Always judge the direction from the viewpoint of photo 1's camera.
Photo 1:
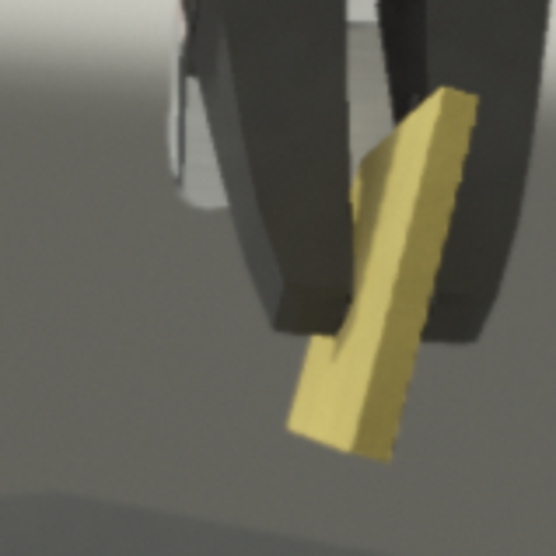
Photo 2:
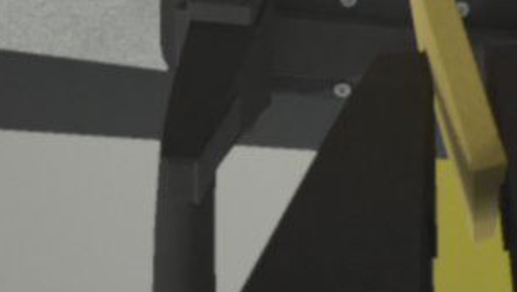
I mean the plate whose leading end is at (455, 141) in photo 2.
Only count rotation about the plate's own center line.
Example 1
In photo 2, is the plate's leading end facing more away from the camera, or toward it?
Away
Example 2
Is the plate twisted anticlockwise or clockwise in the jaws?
Clockwise
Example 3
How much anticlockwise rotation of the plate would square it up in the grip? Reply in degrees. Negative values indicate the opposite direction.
13
